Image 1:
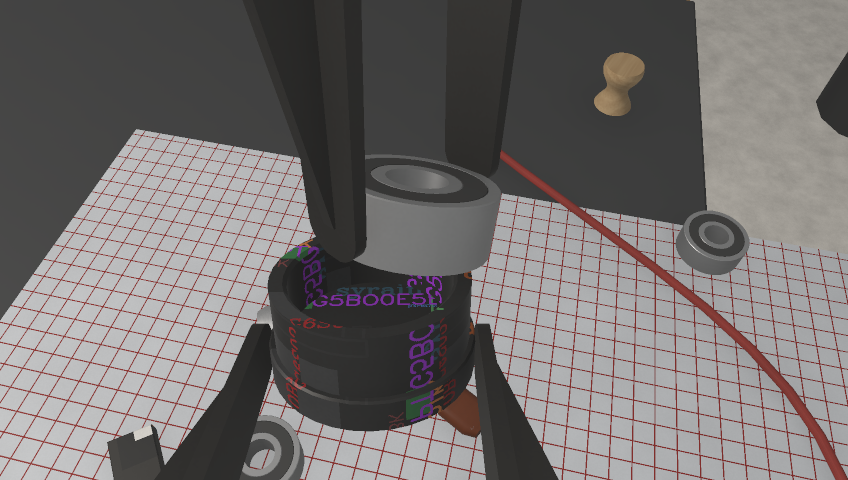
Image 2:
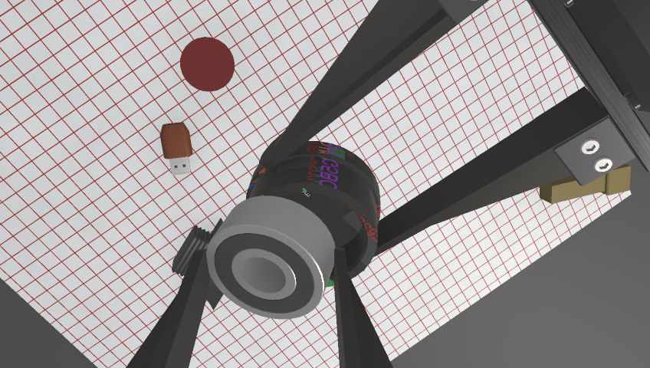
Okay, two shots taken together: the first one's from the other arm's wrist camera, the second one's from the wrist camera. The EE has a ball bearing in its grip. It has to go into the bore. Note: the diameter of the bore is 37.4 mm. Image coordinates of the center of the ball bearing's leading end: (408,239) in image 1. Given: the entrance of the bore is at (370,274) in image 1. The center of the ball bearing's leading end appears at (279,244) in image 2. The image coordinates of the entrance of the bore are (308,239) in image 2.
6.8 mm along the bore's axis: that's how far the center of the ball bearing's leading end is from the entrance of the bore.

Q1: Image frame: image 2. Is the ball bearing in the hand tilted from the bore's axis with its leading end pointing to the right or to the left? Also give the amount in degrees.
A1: right, 11°
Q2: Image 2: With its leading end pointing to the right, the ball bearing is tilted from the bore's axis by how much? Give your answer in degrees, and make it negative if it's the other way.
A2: +11
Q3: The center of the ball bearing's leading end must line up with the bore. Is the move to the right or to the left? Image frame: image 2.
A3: right
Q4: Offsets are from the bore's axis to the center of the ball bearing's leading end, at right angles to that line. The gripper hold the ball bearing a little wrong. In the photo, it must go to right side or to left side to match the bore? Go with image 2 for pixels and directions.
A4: Right side
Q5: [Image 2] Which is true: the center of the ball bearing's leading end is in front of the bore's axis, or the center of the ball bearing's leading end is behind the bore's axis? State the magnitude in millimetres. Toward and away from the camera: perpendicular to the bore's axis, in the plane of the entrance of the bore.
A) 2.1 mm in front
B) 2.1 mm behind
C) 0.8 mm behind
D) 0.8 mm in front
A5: A
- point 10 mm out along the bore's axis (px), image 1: (368,235)
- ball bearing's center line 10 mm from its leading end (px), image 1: (414,197)
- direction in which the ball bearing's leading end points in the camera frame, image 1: [-0.14, 0.92, 0.37]
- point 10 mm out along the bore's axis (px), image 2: (305,260)
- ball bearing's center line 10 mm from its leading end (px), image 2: (268,265)
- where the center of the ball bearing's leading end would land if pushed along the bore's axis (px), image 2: (282,230)
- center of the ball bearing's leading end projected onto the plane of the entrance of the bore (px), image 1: (408,265)
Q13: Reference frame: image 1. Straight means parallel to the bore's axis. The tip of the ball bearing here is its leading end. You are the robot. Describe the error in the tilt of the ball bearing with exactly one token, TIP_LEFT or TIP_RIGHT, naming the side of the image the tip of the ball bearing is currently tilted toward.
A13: TIP_LEFT
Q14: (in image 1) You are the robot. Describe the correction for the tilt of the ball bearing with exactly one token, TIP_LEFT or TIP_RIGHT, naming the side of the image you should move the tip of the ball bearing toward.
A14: TIP_RIGHT
